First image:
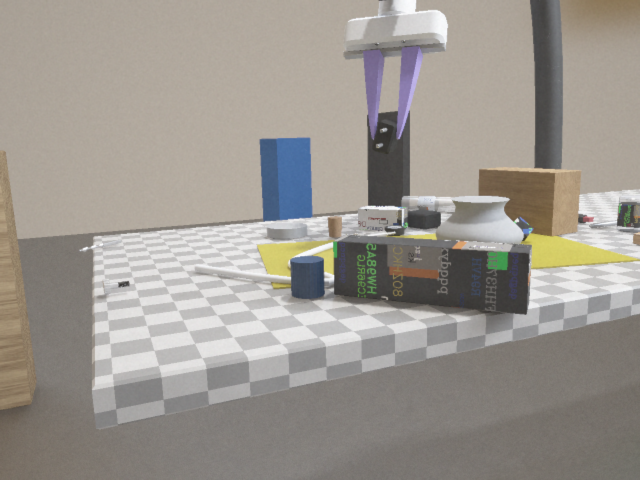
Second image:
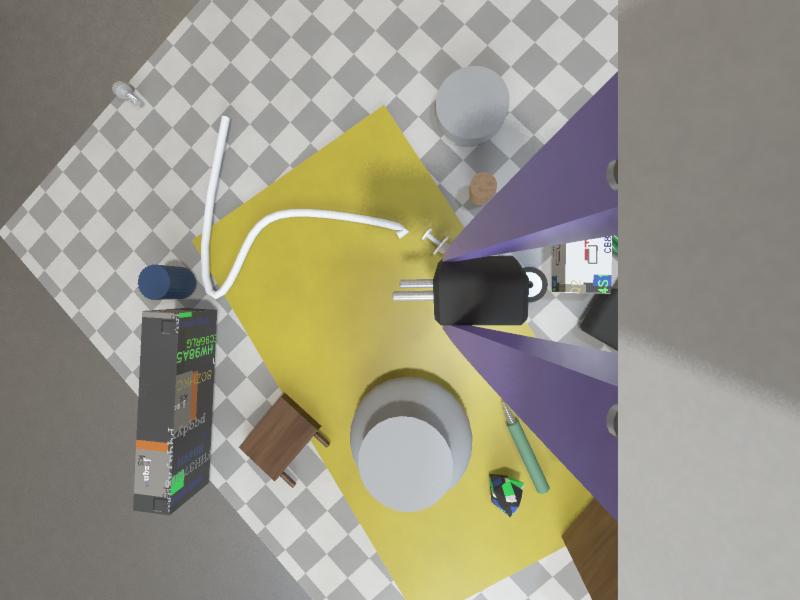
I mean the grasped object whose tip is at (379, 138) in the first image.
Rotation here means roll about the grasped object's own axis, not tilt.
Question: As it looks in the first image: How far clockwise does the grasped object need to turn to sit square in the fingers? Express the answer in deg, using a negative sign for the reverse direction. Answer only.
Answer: -17.6
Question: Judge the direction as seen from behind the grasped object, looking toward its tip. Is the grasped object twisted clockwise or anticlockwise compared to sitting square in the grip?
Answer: Anticlockwise
